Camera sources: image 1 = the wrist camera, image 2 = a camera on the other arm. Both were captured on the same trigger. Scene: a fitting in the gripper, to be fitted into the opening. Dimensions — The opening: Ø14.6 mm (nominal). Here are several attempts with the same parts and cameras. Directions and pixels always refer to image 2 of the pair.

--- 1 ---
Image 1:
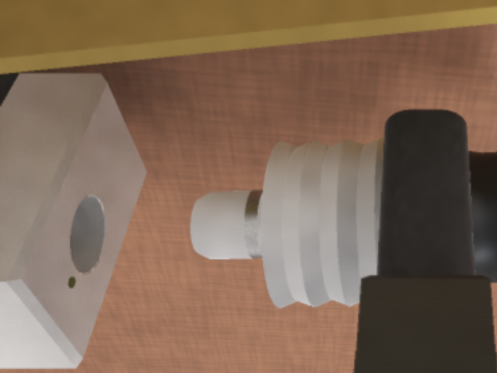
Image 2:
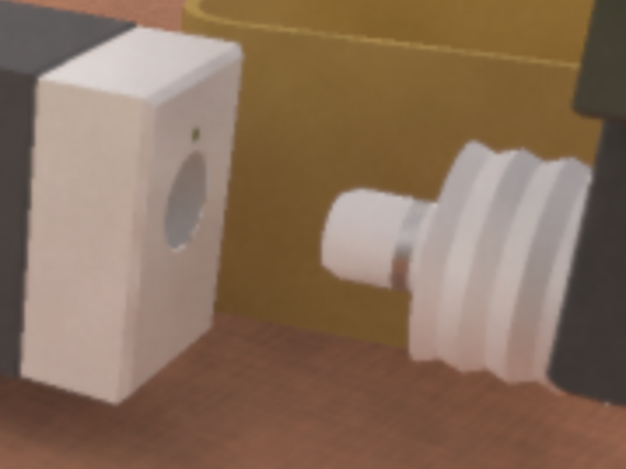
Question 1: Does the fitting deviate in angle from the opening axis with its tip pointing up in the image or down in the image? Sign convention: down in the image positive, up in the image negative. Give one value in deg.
+1.0
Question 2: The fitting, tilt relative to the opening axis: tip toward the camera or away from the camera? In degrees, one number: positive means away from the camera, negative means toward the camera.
-2.7
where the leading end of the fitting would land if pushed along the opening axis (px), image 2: (194, 198)

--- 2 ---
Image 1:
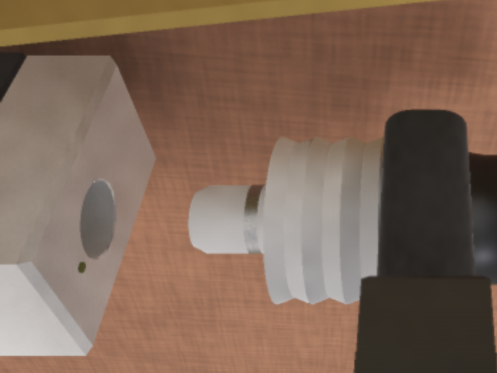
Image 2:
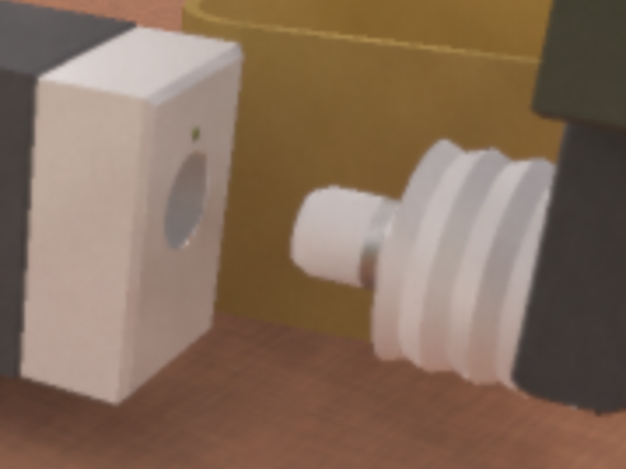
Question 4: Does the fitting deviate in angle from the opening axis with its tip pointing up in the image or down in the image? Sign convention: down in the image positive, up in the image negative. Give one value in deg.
0.0
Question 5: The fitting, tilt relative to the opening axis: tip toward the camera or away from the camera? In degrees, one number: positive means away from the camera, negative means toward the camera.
0.0
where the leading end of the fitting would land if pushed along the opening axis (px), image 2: (187, 201)

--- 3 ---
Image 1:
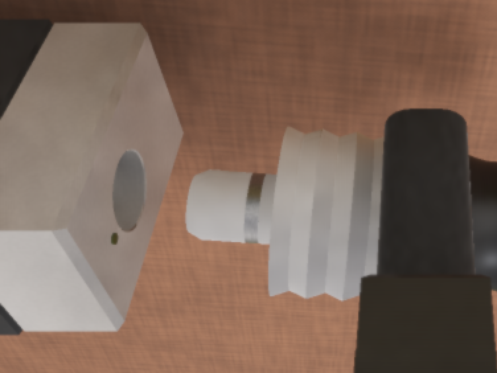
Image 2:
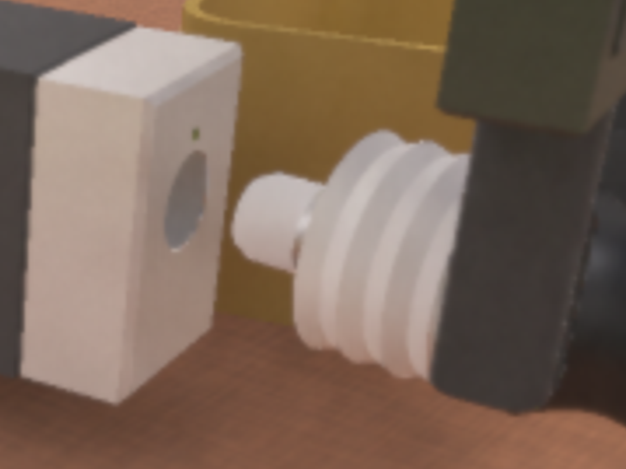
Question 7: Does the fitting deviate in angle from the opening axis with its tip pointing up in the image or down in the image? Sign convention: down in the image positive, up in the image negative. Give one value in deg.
-3.3
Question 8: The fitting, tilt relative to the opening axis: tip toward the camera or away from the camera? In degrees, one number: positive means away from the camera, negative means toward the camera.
+7.0
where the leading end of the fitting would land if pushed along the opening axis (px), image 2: (181, 197)

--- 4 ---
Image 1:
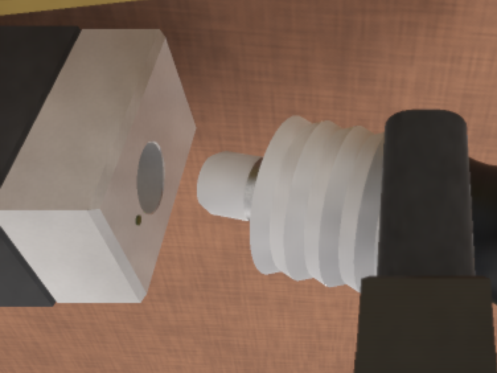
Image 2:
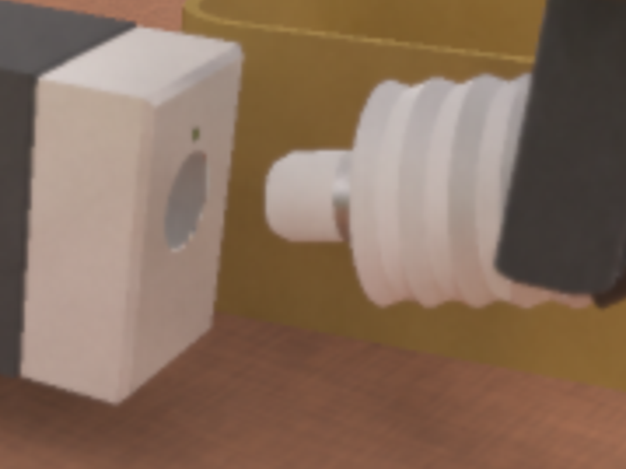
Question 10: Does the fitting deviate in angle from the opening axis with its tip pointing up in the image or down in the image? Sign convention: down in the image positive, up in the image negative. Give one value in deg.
+12.8
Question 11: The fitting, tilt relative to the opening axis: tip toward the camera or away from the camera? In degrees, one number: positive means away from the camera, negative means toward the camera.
+3.5
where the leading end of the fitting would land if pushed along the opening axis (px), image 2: (196, 179)
